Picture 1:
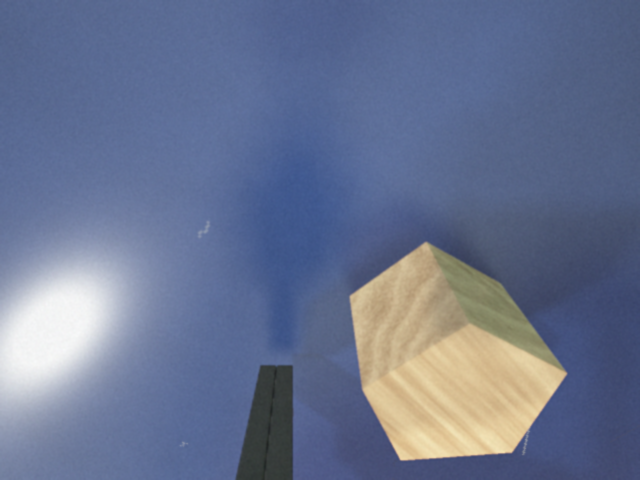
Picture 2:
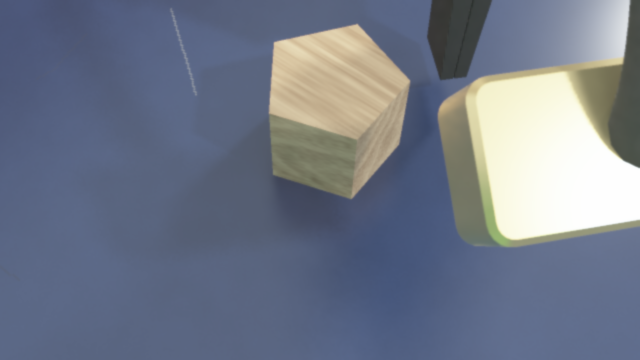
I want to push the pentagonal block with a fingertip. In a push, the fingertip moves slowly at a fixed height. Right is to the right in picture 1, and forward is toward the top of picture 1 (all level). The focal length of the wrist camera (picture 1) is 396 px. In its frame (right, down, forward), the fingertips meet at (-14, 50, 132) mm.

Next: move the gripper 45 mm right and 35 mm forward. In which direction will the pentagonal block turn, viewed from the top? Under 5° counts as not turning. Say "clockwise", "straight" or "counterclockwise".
clockwise

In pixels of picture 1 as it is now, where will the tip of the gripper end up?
(424, 303)

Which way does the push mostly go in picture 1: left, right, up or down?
right

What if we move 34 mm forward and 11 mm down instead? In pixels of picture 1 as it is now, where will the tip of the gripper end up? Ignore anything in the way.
(274, 285)

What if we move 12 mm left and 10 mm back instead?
(242, 410)

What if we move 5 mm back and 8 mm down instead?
(279, 381)

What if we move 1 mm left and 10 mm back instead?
(275, 409)

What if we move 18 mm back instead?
(279, 426)
